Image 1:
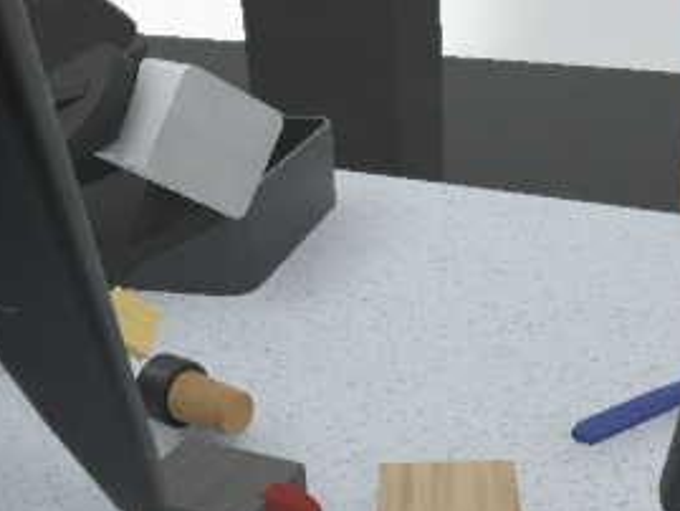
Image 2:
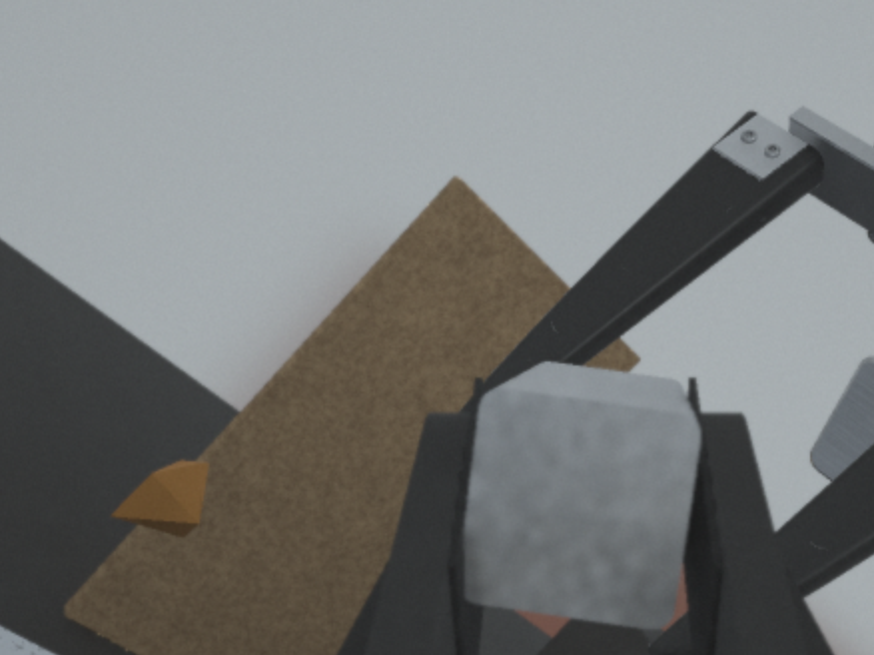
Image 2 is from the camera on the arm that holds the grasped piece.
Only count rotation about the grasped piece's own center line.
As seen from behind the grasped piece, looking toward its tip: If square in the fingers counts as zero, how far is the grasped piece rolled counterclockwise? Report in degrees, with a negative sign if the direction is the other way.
-8

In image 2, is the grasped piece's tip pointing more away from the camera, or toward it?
away
